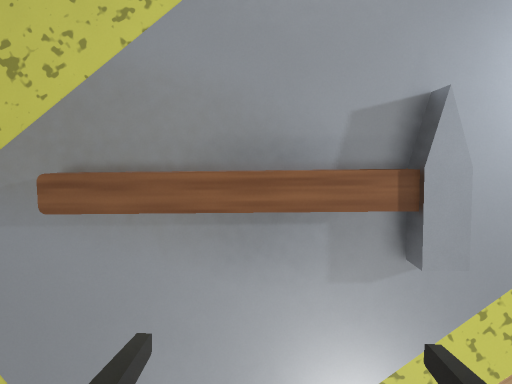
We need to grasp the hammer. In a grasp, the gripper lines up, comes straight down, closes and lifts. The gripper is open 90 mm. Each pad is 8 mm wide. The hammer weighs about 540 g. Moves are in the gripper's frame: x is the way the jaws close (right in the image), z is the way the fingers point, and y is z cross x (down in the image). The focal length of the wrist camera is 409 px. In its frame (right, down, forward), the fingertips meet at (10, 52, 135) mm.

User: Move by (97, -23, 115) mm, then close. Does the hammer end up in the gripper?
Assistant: Yes.
